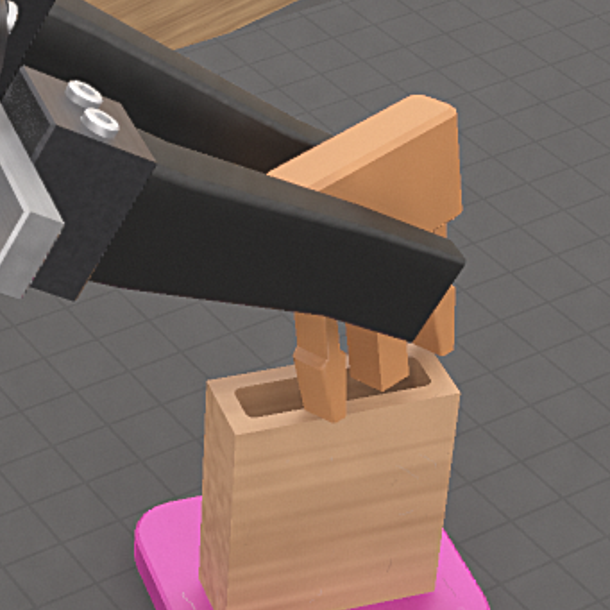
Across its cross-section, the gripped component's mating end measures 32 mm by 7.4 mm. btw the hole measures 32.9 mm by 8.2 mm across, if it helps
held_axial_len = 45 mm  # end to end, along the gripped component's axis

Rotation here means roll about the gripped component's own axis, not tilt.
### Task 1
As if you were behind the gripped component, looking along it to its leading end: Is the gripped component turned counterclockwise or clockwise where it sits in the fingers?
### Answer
counterclockwise
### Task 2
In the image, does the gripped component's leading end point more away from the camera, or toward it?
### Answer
away
